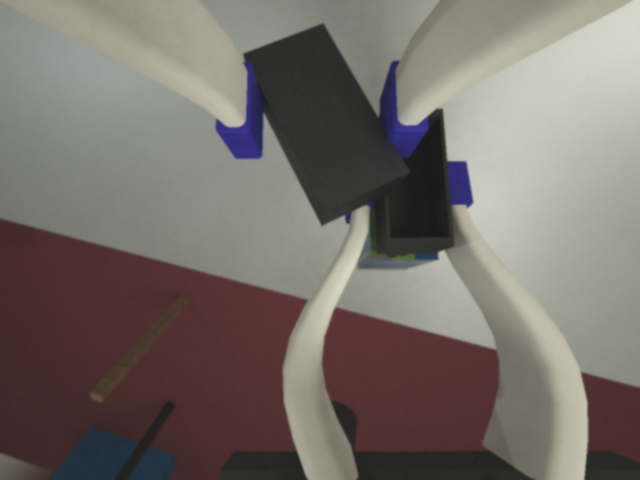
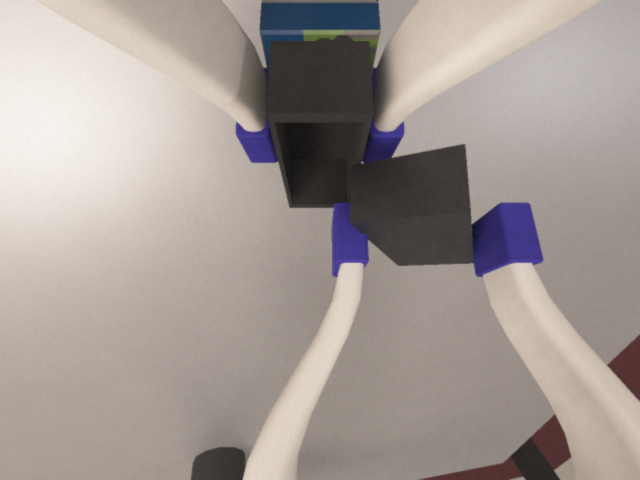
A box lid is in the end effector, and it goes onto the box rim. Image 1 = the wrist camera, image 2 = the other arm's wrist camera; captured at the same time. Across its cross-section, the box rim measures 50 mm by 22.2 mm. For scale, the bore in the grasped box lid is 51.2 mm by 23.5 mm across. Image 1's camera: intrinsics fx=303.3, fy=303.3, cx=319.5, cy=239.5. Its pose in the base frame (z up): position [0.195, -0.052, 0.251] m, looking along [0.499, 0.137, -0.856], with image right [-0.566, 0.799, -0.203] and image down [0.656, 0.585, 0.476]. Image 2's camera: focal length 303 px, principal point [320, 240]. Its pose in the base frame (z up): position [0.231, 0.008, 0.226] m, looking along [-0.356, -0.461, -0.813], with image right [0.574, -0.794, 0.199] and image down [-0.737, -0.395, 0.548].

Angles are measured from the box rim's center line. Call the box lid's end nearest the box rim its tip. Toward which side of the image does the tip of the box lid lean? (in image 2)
Right
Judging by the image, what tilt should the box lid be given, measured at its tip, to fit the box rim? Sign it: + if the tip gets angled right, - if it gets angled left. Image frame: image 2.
-3°
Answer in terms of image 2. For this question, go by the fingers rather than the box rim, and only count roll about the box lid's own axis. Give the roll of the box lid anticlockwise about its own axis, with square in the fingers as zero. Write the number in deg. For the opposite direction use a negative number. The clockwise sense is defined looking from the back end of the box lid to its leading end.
+26
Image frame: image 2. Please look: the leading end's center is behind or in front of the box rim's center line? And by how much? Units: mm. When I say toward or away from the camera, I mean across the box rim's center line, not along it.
18.1 mm behind
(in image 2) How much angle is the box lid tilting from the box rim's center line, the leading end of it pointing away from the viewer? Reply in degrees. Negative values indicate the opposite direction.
-1
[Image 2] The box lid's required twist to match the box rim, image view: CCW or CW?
CW
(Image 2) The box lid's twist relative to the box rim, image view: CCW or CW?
CCW
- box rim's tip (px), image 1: [416, 174]
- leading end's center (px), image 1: [321, 140]
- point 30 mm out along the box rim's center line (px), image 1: [453, 127]
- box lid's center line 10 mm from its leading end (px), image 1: [322, 123]
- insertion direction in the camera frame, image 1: [0.01, 0.17, 0.98]
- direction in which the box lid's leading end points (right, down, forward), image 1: [-0.05, 0.20, 0.98]
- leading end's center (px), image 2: [421, 198]
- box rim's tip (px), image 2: [319, 173]
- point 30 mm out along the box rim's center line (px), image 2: [319, 277]
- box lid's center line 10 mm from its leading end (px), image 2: [422, 227]
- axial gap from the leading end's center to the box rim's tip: 2.1 mm
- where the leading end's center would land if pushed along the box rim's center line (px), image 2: [420, 192]
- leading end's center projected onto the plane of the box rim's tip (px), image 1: [321, 143]
